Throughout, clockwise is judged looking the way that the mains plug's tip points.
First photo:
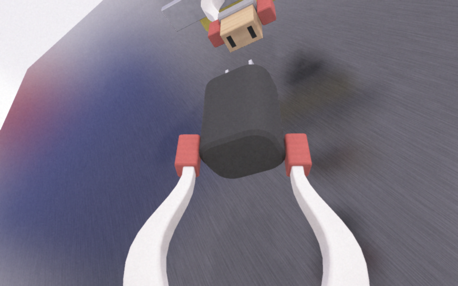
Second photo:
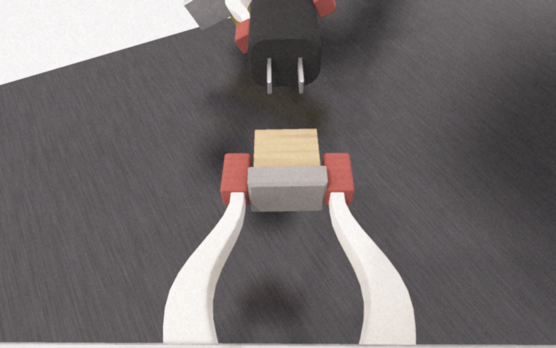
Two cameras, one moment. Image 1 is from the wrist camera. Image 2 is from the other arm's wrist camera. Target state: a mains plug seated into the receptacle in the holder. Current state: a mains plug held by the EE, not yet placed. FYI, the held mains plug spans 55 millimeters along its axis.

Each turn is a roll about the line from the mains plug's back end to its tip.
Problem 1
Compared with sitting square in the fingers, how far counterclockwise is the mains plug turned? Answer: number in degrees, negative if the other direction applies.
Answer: 26.2
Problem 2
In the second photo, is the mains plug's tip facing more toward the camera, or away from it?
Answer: Toward
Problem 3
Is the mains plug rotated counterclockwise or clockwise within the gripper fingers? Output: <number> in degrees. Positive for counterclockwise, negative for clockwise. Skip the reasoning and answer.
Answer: 26.2
